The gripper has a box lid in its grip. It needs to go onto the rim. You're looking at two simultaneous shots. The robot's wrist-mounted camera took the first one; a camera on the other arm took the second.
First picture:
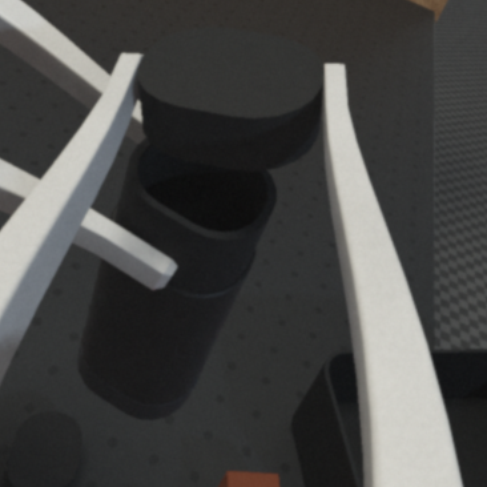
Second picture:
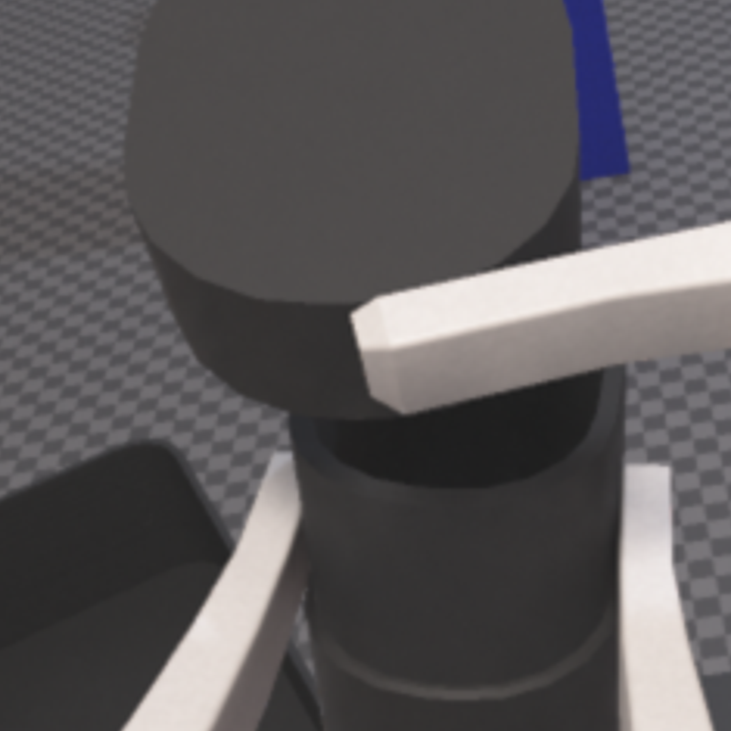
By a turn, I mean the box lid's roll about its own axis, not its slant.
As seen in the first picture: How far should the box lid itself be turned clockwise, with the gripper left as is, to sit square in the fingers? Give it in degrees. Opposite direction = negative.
-13
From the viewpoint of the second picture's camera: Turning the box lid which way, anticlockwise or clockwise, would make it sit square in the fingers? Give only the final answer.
anticlockwise
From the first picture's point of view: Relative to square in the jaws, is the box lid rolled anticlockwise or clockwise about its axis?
clockwise
